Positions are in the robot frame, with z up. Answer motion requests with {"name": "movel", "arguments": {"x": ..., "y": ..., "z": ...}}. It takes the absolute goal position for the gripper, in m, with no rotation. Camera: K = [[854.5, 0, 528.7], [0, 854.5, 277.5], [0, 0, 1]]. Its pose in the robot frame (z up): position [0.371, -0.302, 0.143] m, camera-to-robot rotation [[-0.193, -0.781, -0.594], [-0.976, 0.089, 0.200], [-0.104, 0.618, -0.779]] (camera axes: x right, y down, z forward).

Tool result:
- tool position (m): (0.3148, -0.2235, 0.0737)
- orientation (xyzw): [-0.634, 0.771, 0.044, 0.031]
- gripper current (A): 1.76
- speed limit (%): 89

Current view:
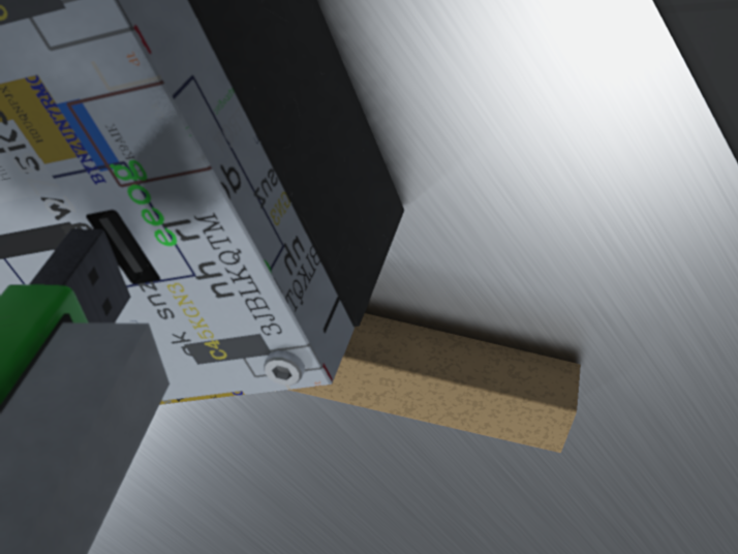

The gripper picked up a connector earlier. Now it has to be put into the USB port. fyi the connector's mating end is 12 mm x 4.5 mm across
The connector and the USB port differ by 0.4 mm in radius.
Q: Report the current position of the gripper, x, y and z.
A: (0.3148, -0.2235, 0.0737)
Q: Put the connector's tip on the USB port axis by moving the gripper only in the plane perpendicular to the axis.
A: {"name": "movel", "arguments": {"x": 0.3128, "y": -0.2223, "z": 0.0737}}
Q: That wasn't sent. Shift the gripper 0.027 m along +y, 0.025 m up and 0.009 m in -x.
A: {"name": "movel", "arguments": {"x": 0.3058, "y": -0.1965, "z": 0.0987}}
